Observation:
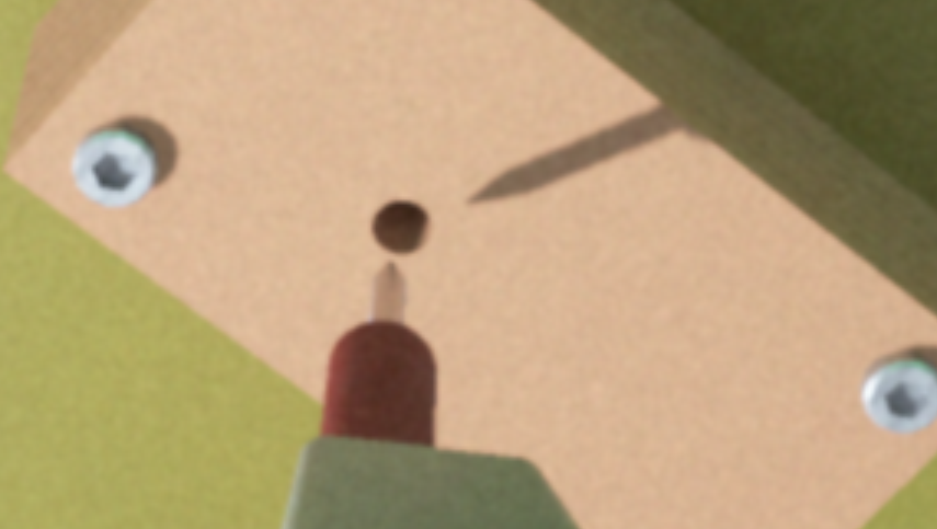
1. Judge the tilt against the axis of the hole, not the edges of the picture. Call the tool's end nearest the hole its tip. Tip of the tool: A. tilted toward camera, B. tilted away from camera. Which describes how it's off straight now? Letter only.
B

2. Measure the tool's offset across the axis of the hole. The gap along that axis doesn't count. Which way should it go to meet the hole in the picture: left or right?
Right

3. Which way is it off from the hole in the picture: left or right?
Left

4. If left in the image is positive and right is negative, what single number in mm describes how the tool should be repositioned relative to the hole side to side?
-0.9 mm

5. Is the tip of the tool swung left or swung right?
It's swung right.

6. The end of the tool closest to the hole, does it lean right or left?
It leans right.

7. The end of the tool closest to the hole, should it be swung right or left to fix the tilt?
It should be swung left.
